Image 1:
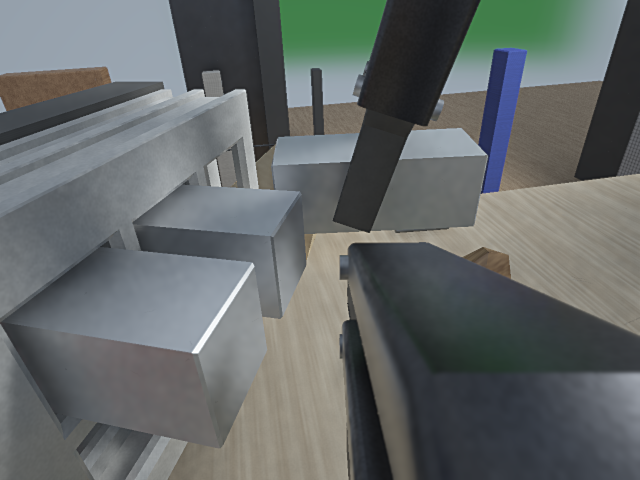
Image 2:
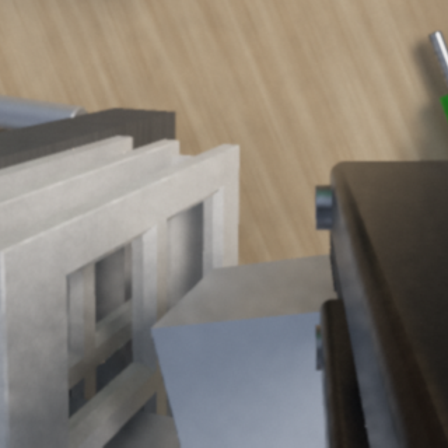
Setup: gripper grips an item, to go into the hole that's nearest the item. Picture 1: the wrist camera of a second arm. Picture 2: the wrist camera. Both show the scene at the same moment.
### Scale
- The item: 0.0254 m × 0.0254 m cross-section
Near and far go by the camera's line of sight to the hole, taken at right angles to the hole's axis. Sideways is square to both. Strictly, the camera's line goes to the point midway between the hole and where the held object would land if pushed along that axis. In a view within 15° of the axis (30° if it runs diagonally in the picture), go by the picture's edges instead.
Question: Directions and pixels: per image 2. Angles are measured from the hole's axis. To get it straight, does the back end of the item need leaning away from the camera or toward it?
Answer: Away from the camera
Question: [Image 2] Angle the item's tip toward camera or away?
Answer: toward
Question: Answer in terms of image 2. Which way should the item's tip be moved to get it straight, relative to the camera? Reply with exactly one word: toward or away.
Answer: toward
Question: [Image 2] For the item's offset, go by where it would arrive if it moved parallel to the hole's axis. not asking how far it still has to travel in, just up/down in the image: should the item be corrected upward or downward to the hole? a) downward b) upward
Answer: b
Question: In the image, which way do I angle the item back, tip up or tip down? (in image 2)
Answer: Tip up
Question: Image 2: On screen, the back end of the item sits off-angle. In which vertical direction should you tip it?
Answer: Down
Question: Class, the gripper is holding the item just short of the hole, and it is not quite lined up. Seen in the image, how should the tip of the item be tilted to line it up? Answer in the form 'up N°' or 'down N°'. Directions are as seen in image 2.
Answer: up 12.2°
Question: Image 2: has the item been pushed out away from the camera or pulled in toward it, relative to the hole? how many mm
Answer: pulled in toward the camera, 3 mm
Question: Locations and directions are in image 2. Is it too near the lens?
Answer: Yes
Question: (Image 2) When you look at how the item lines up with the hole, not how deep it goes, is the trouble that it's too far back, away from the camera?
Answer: No
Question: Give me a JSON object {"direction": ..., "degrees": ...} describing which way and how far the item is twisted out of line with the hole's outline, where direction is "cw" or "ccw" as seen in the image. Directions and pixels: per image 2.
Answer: {"direction": "ccw", "degrees": 2.9}
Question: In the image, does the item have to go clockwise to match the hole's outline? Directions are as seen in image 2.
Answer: Yes.
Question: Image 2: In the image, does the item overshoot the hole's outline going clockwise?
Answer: No.
